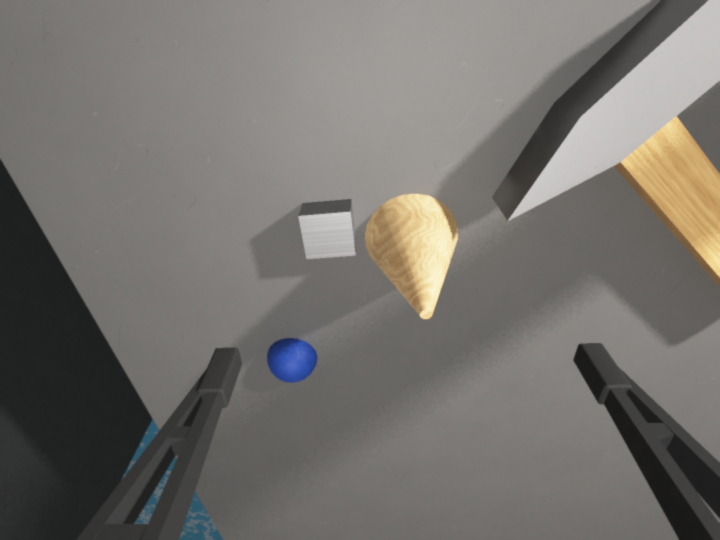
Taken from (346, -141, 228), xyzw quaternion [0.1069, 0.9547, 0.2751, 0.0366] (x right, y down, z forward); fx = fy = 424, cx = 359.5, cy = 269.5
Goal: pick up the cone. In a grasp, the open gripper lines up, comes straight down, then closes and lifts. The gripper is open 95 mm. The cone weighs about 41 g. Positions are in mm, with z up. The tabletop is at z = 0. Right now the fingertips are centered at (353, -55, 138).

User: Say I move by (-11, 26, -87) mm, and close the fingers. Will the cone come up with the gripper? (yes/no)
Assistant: no
